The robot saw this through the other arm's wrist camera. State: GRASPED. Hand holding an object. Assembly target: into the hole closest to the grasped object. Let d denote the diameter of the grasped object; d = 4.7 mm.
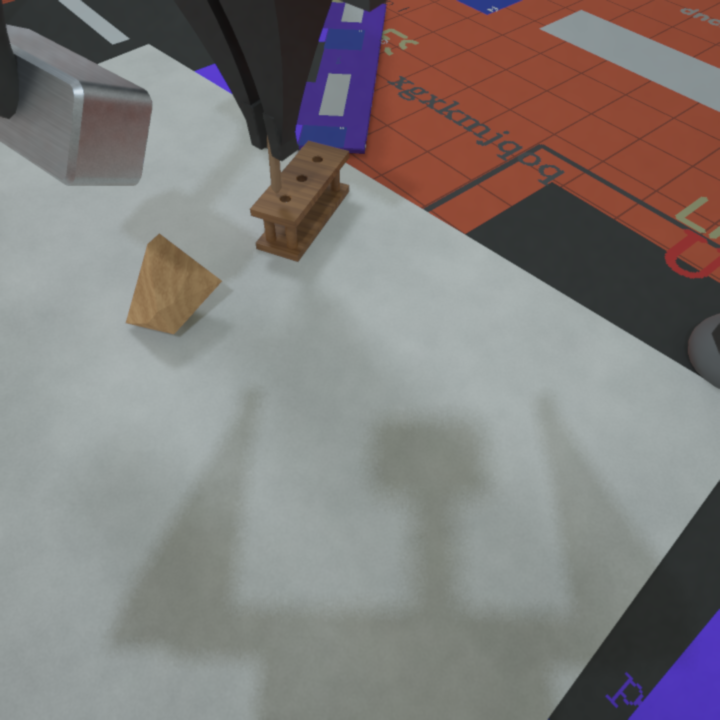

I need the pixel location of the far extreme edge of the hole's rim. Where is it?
(285, 195)
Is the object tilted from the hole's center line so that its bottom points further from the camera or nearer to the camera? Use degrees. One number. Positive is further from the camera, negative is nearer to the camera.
+3
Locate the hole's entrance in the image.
(285, 198)
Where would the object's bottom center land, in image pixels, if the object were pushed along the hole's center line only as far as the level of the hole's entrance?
(278, 203)
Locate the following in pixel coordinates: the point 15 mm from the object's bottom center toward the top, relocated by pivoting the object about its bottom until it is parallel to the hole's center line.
(273, 162)
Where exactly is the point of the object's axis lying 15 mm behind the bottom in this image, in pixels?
(274, 163)
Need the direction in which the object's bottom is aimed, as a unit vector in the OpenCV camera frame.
[-0.05, 0.58, 0.81]
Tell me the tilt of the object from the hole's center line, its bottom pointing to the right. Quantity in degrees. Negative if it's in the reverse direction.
-2
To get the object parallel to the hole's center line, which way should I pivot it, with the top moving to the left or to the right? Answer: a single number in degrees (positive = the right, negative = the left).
-2
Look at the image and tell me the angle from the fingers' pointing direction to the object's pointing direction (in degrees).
6°
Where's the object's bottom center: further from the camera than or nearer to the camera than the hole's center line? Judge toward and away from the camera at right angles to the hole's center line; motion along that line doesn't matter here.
nearer
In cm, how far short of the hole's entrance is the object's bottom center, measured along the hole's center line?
0.6 cm
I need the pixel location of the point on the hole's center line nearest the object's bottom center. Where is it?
(284, 187)
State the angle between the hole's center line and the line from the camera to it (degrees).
53°
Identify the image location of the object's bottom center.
(276, 192)
